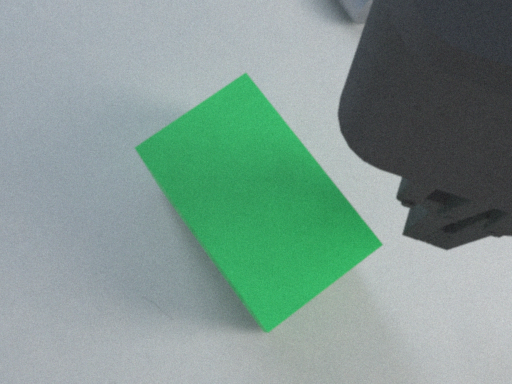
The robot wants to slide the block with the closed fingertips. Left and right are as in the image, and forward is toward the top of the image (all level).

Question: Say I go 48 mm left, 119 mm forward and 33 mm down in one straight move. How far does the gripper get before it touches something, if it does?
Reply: All the way
